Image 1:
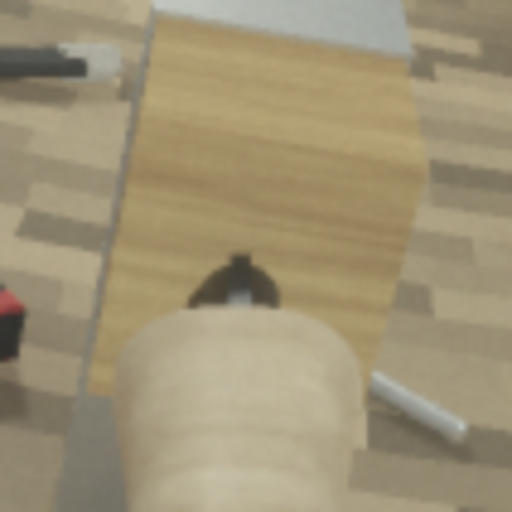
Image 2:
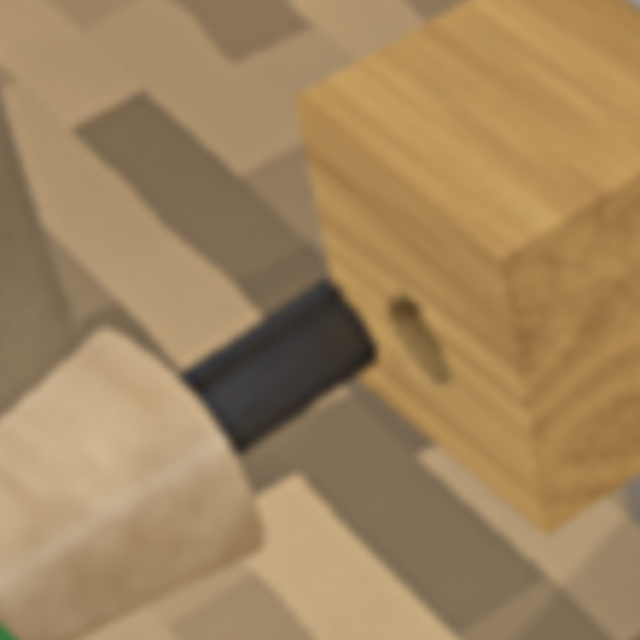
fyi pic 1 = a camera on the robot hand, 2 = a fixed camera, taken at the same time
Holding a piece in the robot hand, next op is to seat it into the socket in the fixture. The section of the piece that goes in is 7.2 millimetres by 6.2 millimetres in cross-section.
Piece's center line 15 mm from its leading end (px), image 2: (171, 446)

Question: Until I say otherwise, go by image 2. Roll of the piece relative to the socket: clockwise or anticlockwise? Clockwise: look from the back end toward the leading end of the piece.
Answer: Anticlockwise

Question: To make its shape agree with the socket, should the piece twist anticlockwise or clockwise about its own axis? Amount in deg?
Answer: 10 degrees clockwise
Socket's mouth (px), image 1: (227, 317)

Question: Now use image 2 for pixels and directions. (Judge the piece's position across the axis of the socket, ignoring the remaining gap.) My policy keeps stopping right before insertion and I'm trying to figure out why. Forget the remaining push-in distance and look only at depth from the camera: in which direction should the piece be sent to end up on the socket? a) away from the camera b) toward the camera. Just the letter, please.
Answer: a

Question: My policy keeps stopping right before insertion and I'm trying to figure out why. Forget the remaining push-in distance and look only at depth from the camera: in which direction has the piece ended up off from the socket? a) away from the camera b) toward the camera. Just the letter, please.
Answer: b

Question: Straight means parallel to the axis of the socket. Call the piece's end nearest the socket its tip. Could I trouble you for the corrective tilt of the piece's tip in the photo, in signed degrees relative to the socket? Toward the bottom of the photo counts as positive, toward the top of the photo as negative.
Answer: +2°
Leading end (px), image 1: (239, 294)
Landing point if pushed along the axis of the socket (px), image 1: (240, 265)

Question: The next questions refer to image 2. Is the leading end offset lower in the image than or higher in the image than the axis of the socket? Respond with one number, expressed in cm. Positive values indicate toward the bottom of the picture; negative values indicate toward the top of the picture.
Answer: -0.35
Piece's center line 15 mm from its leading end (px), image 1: (237, 405)
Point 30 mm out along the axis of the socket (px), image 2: (51, 571)
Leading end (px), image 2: (351, 326)
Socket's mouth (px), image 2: (416, 344)
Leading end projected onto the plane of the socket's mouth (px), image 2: (407, 292)

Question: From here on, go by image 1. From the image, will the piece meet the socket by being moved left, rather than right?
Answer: Yes

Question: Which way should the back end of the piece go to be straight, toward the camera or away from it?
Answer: Toward the camera, by 3°.

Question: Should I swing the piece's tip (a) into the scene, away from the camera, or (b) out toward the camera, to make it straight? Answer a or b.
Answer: a
